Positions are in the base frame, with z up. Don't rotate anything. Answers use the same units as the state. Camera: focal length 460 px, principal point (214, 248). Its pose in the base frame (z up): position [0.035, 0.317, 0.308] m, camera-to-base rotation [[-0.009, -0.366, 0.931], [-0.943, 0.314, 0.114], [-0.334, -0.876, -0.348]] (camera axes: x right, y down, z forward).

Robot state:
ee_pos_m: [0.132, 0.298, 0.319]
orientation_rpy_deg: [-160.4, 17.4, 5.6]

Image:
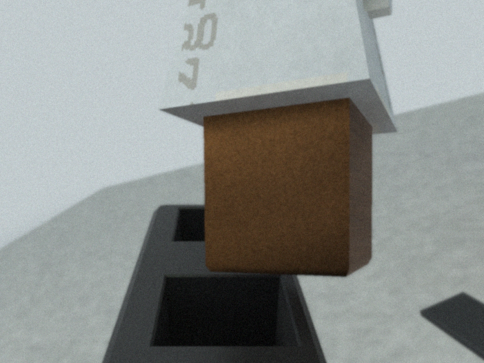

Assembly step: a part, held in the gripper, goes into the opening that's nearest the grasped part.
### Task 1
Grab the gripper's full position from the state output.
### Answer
[0.132, 0.298, 0.319]

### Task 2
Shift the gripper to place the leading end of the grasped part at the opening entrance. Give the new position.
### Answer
[0.133, 0.313, 0.315]

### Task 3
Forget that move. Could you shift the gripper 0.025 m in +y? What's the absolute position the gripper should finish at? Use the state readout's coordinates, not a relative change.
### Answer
[0.132, 0.323, 0.319]
